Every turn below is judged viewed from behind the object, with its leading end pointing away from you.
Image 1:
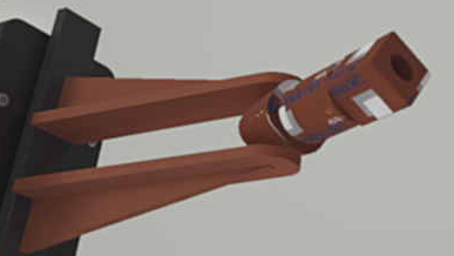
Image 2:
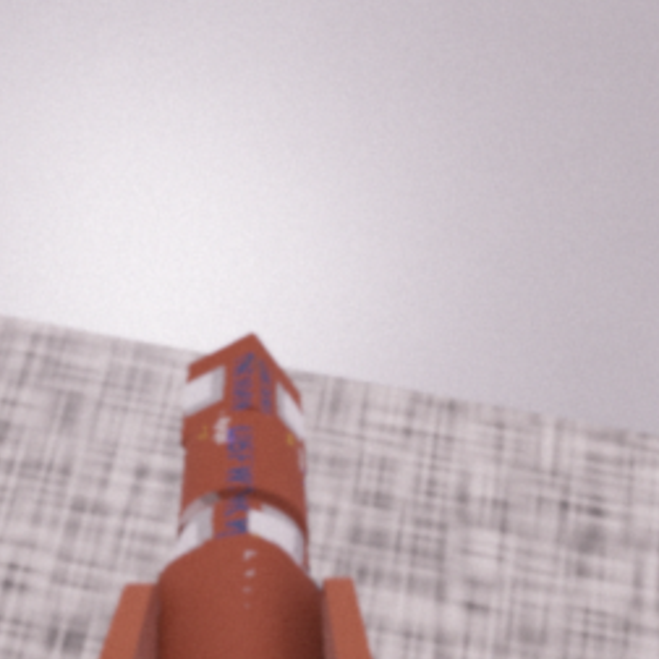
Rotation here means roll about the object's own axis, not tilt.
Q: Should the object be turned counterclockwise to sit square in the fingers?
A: no

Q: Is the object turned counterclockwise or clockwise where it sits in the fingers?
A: counterclockwise
